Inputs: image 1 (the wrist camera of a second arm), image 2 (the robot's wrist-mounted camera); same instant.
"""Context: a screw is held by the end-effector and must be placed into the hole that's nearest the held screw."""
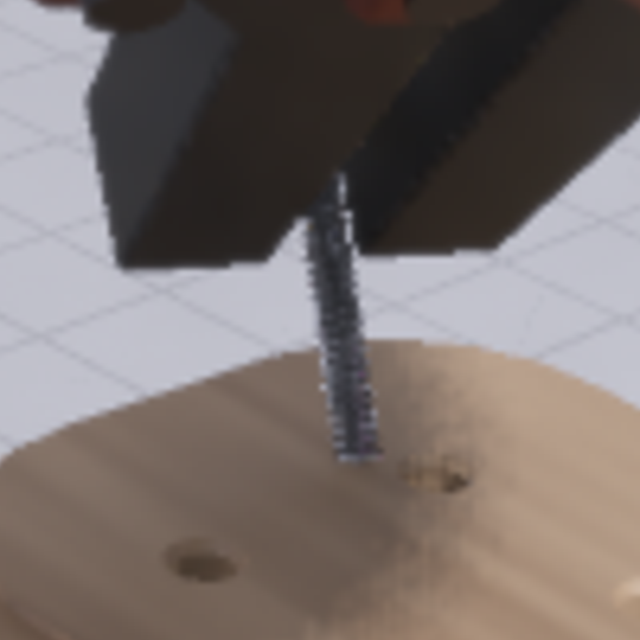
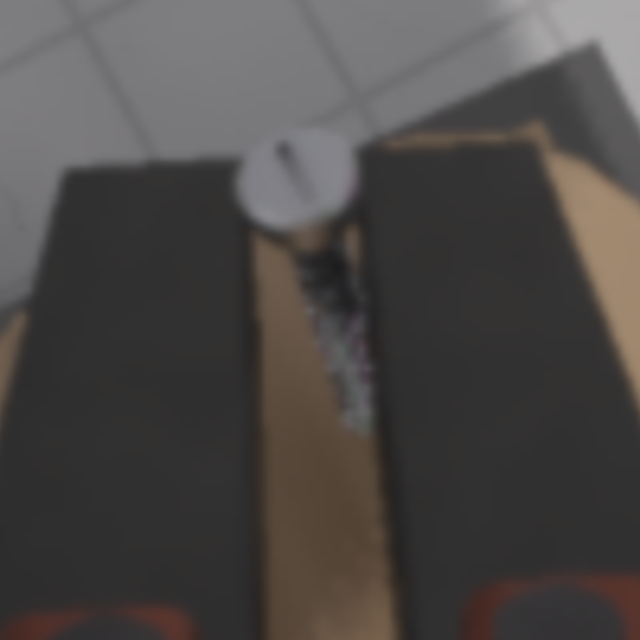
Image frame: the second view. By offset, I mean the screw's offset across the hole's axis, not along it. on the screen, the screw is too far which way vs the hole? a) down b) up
b
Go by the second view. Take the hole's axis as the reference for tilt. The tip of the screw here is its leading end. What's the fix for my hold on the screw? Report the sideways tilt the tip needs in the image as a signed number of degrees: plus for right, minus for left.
-7°
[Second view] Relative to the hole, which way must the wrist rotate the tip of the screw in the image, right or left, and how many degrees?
Left, 7 degrees
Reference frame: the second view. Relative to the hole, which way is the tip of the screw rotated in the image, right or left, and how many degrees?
Right, 7 degrees
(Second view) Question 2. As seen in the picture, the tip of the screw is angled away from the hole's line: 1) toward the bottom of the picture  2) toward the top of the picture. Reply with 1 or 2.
1
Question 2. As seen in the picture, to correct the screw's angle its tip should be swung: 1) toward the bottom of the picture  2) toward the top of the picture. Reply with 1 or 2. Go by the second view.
2
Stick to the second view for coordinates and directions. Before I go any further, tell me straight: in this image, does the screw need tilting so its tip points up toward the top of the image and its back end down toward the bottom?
Yes
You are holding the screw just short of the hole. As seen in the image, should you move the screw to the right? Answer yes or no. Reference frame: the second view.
Yes
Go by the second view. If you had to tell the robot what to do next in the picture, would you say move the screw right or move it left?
I'd say move it right.
